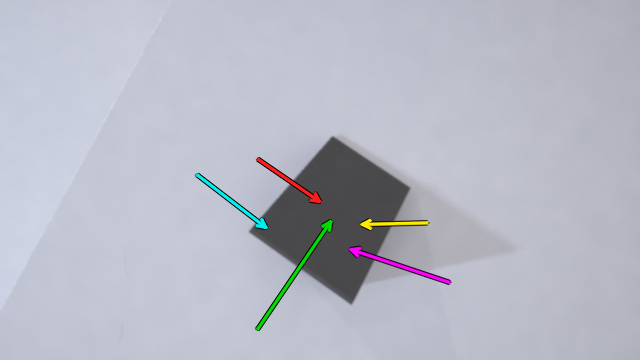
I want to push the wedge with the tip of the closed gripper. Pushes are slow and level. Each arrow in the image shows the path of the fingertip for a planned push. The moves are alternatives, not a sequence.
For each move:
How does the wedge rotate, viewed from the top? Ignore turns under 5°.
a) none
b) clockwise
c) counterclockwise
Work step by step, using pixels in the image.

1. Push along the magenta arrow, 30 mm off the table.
Center of mass: [328, 224]
Path: [449, 282] to [351, 249]
Looking along the push, its line passes 9 mm left of the center of mass.
Pushing on the left turns it clockwise.
Answer: b

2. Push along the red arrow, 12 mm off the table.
Center of mass: [328, 224]
Path: [258, 159] to [319, 201]
Looking along the push, its line passes 8 mm left of the center of mass.
Pushing on the left turns it clockwise.
Answer: b
